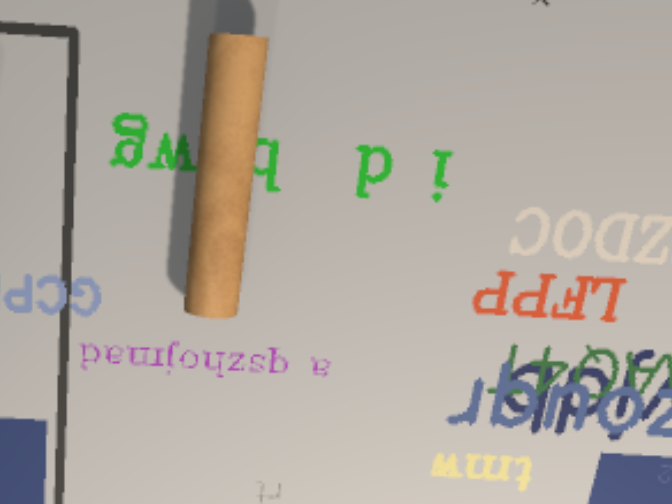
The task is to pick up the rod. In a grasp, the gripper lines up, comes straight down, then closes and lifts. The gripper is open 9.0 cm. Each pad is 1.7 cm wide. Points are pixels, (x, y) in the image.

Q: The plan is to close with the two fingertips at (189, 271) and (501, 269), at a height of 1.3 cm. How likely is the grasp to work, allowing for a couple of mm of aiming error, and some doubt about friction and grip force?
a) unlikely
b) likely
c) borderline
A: a
